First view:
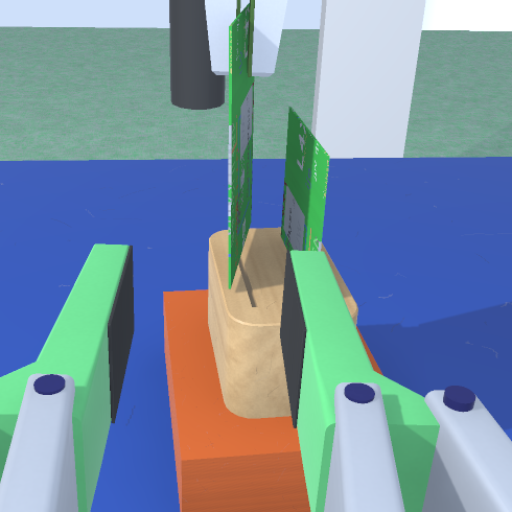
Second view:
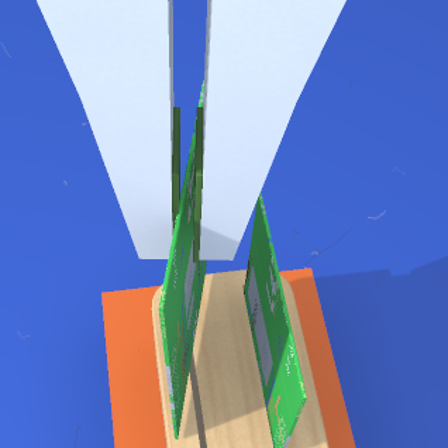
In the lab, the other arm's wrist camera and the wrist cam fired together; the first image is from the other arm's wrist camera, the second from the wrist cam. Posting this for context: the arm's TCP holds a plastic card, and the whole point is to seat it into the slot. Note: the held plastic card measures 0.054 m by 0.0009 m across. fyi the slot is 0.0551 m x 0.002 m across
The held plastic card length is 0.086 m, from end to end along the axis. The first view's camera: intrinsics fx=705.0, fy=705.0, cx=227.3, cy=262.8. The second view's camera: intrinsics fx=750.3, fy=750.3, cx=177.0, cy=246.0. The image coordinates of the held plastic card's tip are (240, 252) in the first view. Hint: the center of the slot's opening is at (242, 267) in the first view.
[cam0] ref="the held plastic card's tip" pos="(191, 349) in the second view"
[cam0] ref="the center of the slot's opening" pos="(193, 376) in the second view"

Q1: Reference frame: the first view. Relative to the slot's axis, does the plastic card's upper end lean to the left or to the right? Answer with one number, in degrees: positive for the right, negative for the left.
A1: -1
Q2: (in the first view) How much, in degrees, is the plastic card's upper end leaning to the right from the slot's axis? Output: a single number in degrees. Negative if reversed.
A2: -1
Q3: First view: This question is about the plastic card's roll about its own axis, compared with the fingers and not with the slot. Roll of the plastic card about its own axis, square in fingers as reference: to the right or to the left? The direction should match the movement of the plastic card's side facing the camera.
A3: Left
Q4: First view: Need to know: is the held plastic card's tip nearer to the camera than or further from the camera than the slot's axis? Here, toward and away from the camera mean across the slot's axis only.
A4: Further
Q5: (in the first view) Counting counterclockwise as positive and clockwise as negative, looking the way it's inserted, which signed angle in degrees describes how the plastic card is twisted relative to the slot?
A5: -17°
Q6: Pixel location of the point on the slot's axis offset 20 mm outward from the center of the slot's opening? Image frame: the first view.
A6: (244, 217)
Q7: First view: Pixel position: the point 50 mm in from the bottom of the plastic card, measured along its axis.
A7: (242, 121)
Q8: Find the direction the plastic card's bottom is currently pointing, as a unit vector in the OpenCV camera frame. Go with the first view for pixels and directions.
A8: [0.00, 0.88, 0.48]
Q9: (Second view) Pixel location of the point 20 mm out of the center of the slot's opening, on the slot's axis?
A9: (194, 350)
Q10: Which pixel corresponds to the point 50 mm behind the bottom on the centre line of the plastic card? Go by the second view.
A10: (188, 270)
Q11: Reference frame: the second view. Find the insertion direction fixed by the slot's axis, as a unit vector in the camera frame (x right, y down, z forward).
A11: [0.01, 0.50, 0.86]
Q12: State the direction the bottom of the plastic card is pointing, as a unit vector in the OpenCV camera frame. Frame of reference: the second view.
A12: [0.03, 0.49, 0.87]
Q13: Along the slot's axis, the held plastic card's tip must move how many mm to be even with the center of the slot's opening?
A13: 2 mm
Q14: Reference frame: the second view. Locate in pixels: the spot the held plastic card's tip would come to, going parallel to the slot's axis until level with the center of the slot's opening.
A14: (191, 351)
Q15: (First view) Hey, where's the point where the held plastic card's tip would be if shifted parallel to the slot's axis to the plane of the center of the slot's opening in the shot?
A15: (240, 257)
